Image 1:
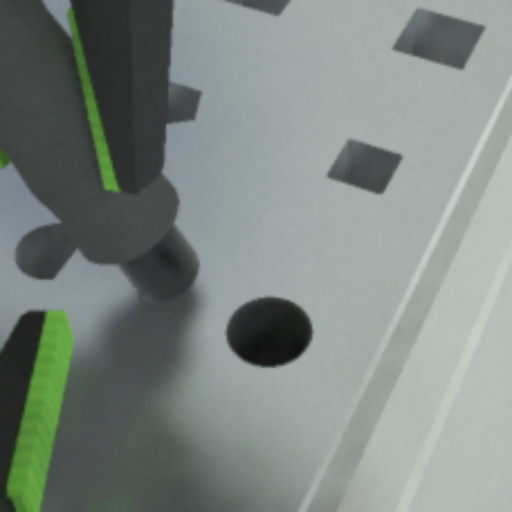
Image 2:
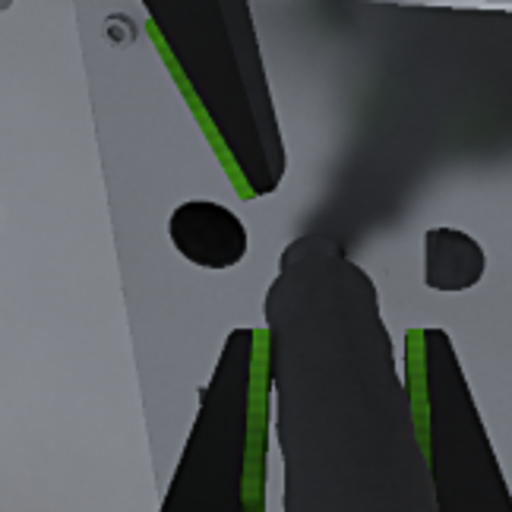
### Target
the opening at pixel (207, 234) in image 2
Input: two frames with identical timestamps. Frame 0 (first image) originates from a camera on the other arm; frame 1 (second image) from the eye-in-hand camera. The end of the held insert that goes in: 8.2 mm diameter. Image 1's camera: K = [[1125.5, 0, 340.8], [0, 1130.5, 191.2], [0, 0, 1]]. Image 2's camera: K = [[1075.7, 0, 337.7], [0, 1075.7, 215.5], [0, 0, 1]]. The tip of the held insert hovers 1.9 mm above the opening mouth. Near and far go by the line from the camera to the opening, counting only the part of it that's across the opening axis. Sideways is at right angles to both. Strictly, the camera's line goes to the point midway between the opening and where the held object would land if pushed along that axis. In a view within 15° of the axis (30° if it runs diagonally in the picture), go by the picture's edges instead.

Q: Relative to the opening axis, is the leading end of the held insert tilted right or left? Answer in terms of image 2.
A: left
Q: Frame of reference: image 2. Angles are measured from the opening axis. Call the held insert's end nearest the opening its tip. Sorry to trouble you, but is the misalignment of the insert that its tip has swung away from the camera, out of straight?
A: Yes
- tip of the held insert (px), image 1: (169, 275)
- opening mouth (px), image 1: (269, 331)
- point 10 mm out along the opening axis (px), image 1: (267, 276)
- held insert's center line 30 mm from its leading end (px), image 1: (37, 98)
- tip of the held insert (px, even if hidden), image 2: (312, 264)
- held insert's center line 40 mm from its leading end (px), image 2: (354, 472)
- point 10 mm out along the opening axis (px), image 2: (180, 282)
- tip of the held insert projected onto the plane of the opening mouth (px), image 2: (316, 255)
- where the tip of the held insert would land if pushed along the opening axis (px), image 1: (170, 285)
